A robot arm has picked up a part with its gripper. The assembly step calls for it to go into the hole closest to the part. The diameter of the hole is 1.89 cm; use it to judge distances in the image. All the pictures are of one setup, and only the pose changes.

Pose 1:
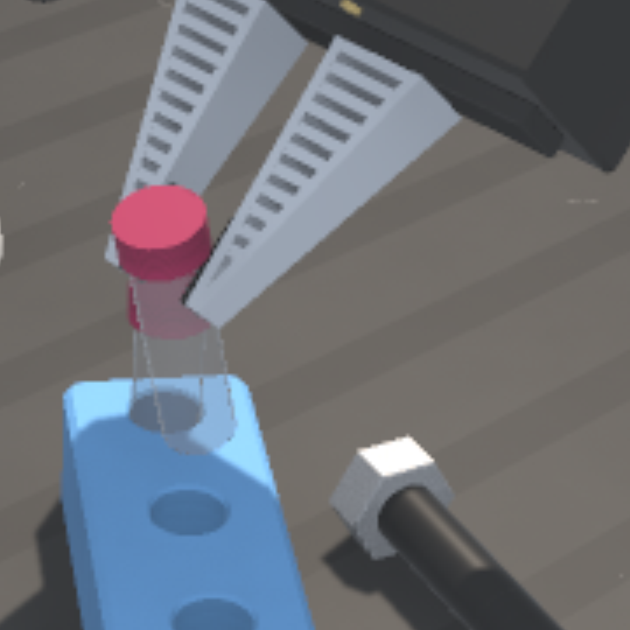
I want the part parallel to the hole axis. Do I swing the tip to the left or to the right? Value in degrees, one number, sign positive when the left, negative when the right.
10

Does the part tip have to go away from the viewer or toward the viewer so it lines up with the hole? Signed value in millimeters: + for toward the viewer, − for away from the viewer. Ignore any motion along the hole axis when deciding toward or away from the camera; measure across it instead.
2

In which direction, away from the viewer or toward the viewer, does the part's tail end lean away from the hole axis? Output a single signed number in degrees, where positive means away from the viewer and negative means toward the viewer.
-11

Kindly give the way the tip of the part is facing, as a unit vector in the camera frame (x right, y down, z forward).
[0.09, 0.74, 0.67]

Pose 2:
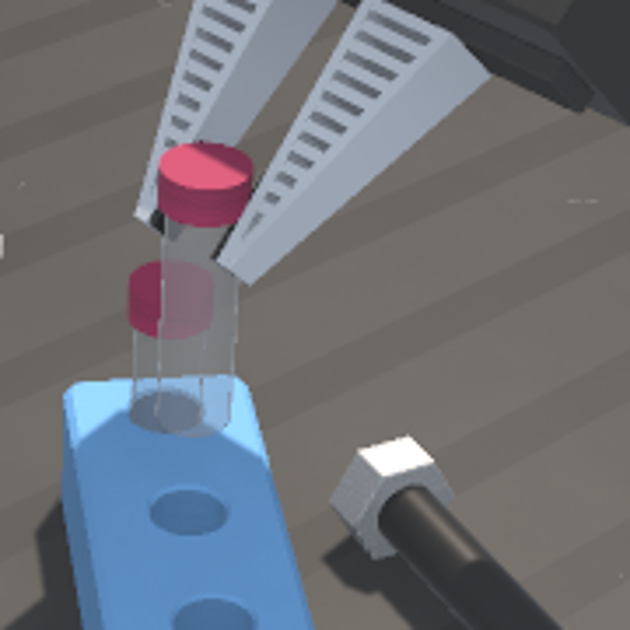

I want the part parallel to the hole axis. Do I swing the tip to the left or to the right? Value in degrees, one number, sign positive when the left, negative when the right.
0

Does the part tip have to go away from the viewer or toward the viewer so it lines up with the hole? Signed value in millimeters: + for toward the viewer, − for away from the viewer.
0

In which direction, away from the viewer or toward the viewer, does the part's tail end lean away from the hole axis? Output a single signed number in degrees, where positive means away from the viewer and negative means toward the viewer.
0

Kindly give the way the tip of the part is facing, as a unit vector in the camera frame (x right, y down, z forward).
[-0.07, 0.86, 0.51]
